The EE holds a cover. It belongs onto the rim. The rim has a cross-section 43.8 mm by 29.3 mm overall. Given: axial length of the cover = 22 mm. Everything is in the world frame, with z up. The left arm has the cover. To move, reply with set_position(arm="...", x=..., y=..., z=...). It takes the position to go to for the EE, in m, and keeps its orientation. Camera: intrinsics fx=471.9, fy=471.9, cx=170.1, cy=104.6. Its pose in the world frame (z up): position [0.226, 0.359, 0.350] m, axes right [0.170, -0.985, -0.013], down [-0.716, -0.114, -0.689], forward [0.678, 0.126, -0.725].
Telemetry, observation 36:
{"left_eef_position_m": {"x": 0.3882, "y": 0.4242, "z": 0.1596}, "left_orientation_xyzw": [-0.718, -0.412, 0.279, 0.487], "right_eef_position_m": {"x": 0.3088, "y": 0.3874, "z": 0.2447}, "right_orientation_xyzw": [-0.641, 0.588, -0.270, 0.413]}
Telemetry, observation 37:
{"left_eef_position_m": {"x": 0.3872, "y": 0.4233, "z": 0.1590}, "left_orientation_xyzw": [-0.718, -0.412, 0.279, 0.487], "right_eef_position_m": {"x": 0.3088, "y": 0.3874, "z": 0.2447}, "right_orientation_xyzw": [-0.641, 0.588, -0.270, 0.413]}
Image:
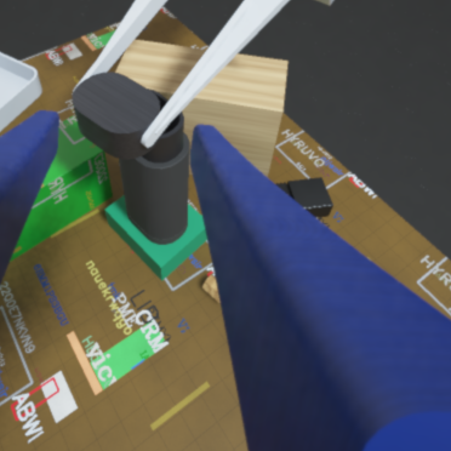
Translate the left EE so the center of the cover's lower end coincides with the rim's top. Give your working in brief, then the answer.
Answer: Now at {"x": 0.3872, "y": 0.4233, "z": 0.1590}
Move by {"x": 0.0180, "y": -0.0141, "z": -0.0041}
x: 0.3872 + 0.0180 = 0.4052
y: 0.4233 - 0.0141 = 0.4092
z: 0.1590 - 0.0041 = 0.1549
Answer: set_position(arm="left", x=0.4052, y=0.4092, z=0.1549)
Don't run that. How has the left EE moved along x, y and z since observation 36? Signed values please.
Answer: {"x": -0.0010, "y": -0.0009, "z": -0.0006}
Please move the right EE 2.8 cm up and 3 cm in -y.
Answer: set_position(arm="right", x=0.3088, y=0.3574, z=0.2727)
